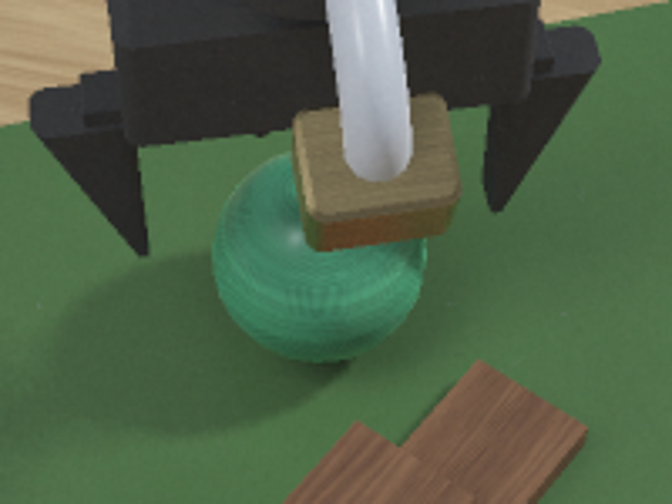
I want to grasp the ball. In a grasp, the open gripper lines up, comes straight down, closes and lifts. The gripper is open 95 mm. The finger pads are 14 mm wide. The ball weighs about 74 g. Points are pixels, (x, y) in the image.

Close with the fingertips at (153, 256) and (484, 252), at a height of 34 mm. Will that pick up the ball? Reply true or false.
true
